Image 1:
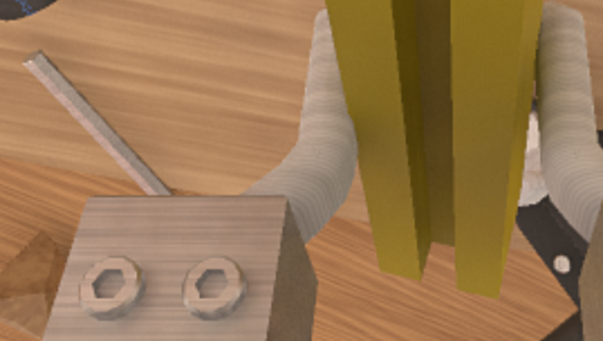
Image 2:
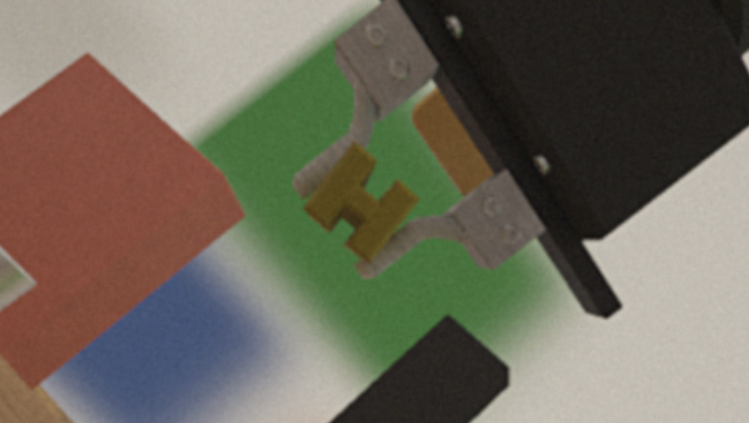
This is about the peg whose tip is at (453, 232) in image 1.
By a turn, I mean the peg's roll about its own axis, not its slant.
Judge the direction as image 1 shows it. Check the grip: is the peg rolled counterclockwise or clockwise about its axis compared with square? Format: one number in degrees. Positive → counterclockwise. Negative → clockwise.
-13.5
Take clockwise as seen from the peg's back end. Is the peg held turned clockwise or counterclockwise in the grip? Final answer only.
clockwise
